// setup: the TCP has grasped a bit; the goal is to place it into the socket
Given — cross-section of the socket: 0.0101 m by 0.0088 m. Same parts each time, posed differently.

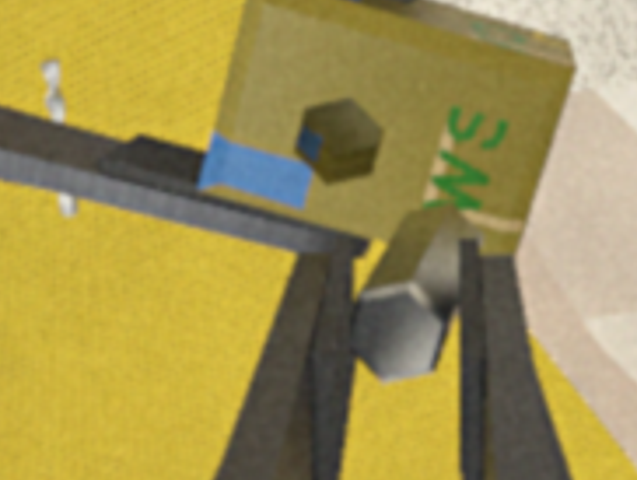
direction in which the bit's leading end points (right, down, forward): [0.10, -0.30, 0.95]
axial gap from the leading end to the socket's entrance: 9.9 mm

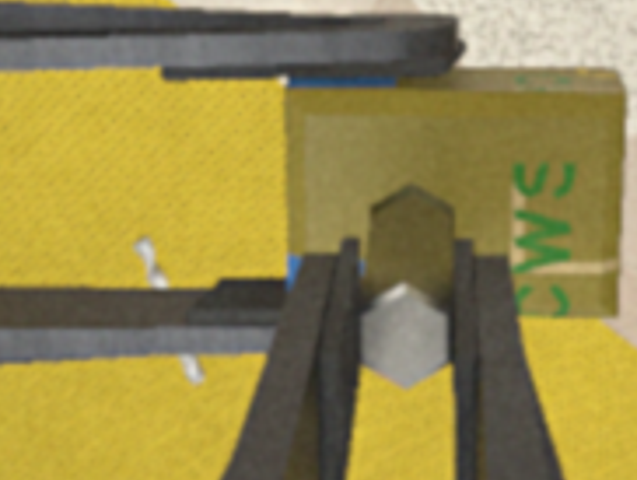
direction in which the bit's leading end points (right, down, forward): [-0.01, -0.34, 0.94]
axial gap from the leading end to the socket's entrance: 2.9 mm

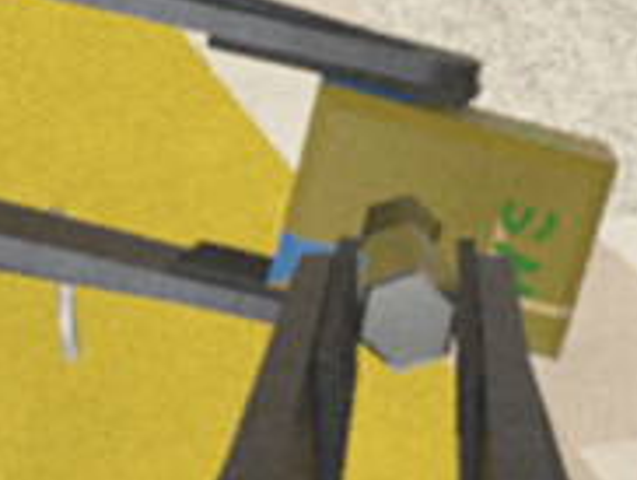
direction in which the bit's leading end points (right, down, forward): [-0.06, -0.20, 0.98]
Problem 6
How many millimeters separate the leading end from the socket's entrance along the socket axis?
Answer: Can't tell exactly from nearly end-on: roughly 5 to 26 mm. A look from the side would settle it.

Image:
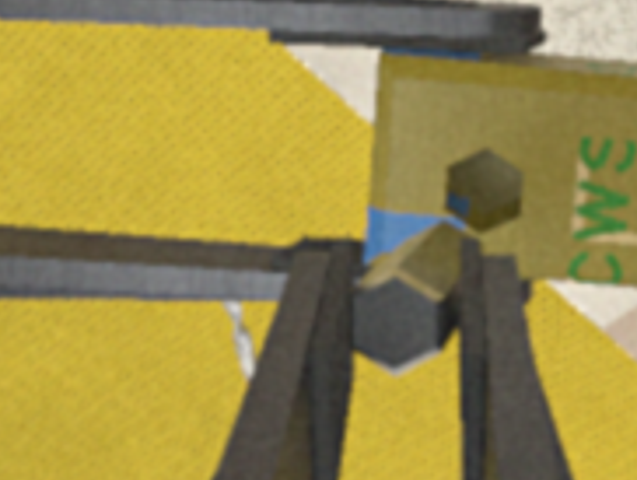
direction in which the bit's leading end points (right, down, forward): [0.12, -0.21, 0.97]
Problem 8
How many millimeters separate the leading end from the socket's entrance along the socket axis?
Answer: Can't tell exactly from nearly end-on: roughly 6 to 27 mm. A look from the side would settle it.

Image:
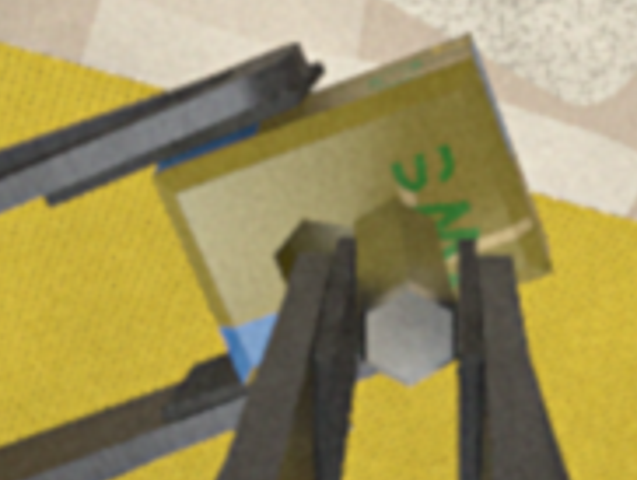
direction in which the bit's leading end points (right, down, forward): [-0.08, -0.32, 0.94]
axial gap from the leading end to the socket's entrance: 0.7 mm
